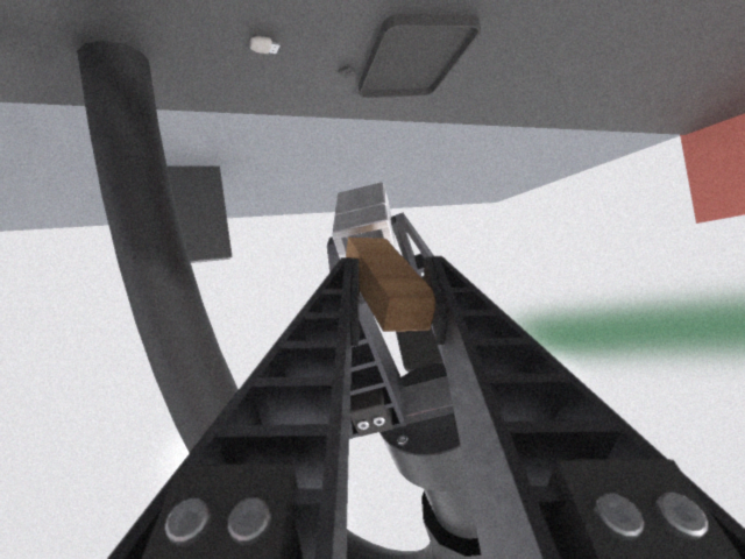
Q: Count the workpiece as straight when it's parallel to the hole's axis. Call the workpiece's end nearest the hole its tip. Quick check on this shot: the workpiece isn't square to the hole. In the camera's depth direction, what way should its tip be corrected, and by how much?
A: Toward the camera, 4.9°

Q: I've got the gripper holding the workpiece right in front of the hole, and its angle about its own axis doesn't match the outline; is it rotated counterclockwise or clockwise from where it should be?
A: It's rotated 24.4° clockwise from where it should be.

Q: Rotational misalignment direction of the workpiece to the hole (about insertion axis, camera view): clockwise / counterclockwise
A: clockwise

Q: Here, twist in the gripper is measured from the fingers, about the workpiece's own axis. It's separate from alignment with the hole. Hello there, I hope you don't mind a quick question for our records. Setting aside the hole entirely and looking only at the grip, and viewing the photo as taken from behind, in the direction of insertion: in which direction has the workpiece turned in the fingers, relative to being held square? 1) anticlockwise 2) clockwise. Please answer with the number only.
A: 2

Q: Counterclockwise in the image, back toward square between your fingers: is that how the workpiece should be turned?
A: Yes

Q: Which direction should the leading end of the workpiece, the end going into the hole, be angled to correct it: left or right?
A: right
